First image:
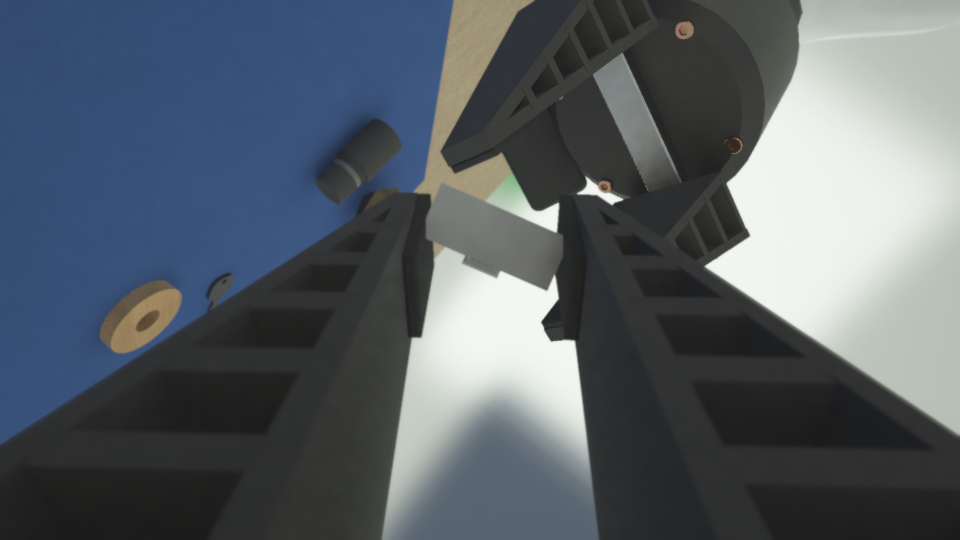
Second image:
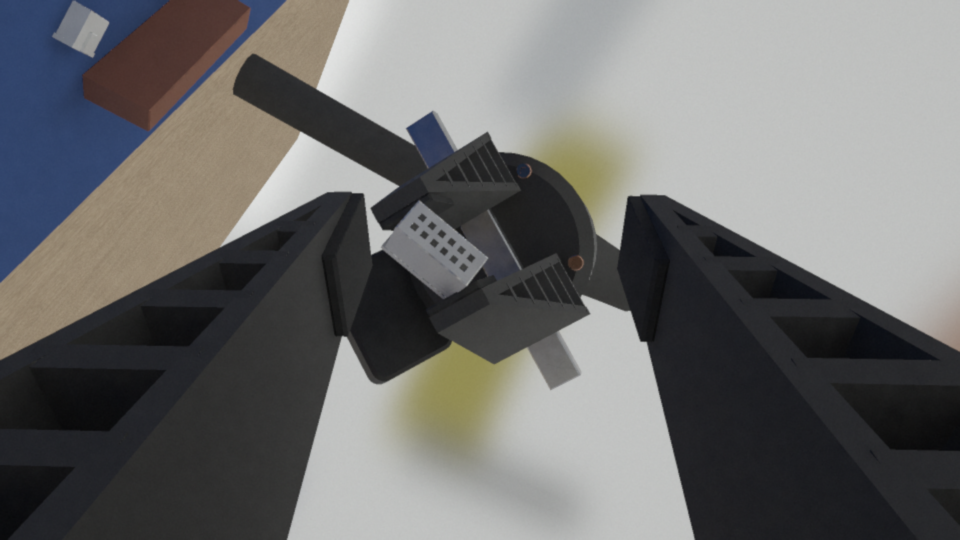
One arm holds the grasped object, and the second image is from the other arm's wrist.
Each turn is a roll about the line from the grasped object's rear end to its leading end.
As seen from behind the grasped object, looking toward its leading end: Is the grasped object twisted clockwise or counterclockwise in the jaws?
Clockwise
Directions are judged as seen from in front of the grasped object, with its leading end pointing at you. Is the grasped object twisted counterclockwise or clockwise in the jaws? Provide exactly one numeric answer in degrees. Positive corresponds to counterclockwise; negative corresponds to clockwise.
22.9
